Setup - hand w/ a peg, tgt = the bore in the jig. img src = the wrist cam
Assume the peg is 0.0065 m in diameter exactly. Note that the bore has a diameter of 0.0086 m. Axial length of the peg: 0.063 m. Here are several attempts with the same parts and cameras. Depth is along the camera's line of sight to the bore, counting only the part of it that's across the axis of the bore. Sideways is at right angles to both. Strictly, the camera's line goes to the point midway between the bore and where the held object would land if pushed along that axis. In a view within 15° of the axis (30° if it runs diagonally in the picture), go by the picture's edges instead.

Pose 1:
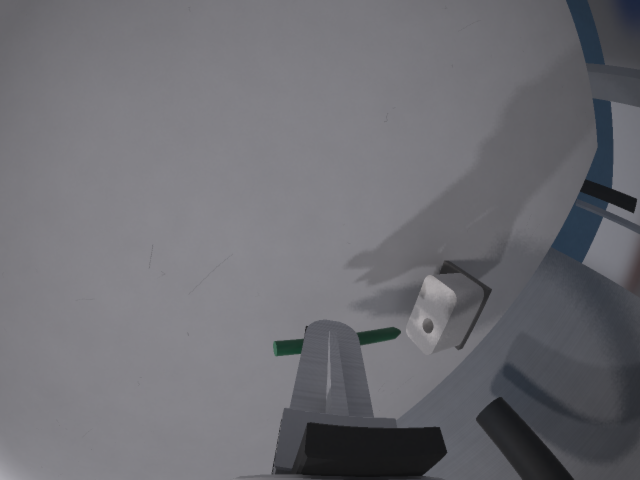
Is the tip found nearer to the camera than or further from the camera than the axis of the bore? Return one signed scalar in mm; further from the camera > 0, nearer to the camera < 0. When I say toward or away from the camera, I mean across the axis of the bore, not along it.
0.0

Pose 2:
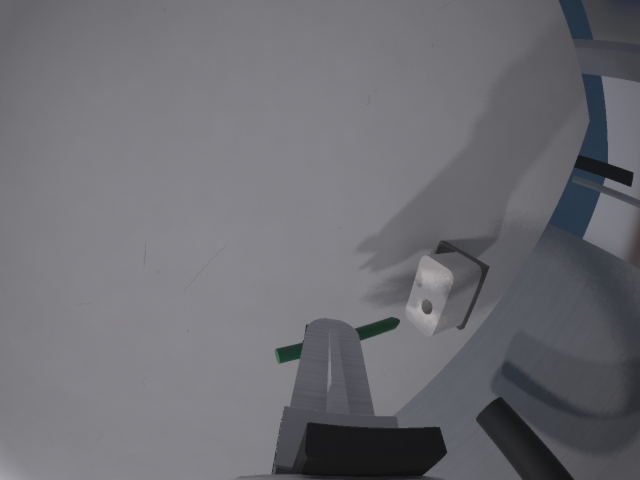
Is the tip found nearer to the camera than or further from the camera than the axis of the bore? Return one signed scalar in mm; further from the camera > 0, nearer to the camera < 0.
+1.5

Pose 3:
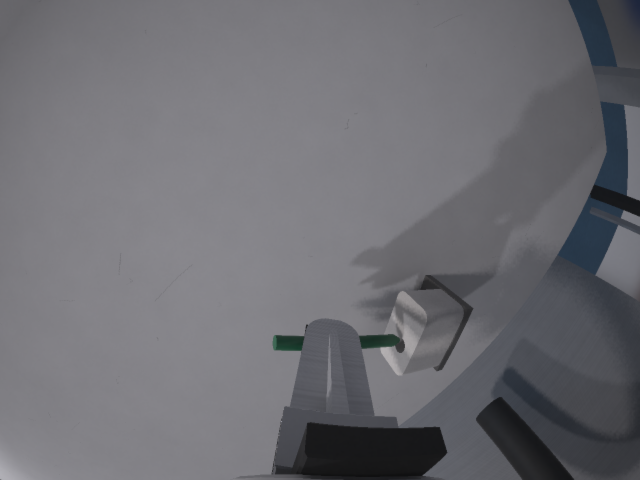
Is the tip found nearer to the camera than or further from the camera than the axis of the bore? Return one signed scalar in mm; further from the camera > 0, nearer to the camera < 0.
-1.7

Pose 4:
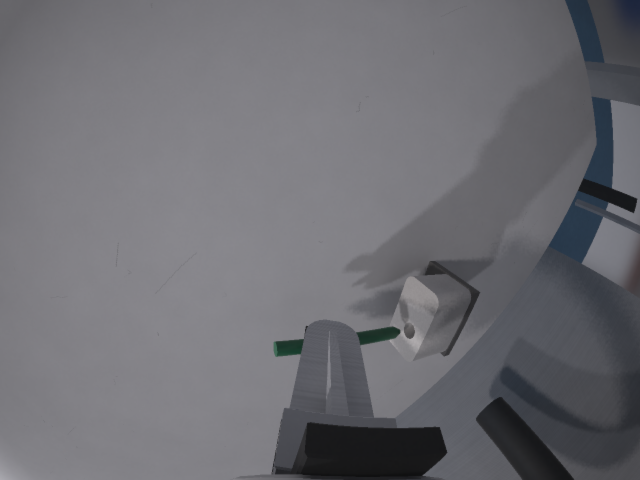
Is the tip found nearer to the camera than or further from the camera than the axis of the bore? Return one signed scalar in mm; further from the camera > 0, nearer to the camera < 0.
+1.7

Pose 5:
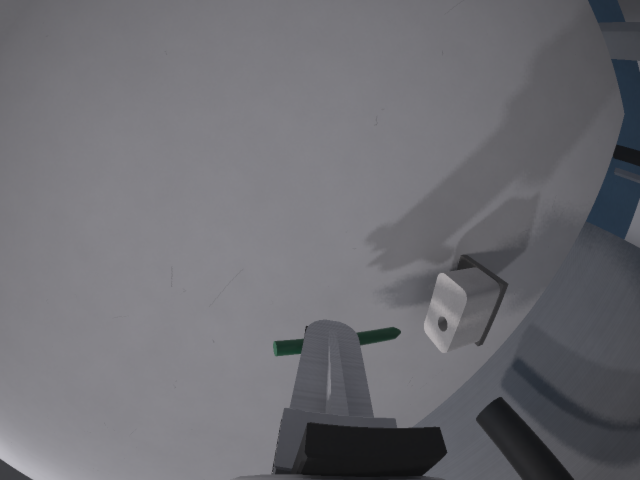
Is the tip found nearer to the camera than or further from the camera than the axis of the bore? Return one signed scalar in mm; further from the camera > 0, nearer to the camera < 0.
+1.4

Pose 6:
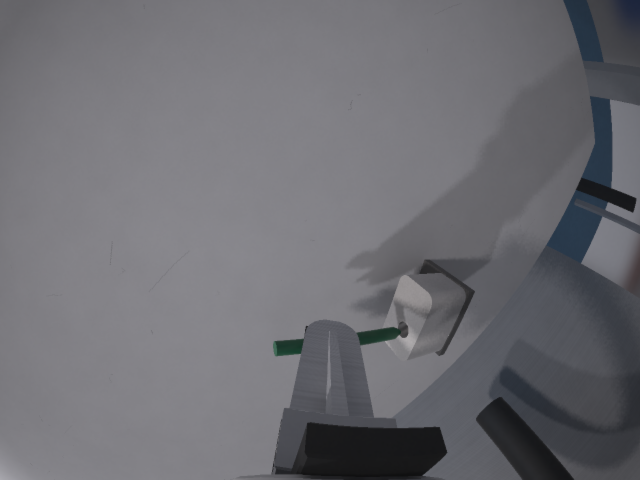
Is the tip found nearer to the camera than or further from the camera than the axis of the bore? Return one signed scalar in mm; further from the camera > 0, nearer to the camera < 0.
+0.5

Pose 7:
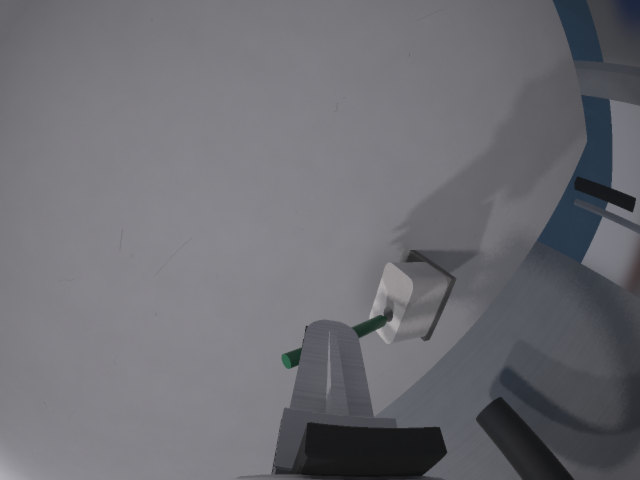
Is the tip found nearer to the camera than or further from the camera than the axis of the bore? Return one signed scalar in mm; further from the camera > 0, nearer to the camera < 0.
-0.9

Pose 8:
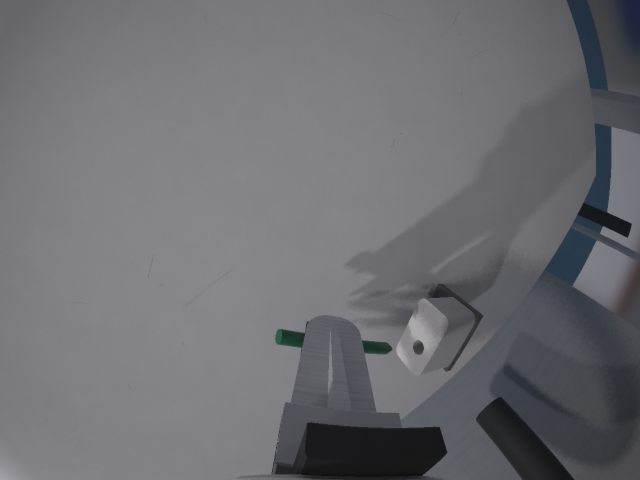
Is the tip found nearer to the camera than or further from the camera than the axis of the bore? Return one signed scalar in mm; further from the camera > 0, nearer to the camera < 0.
+0.6
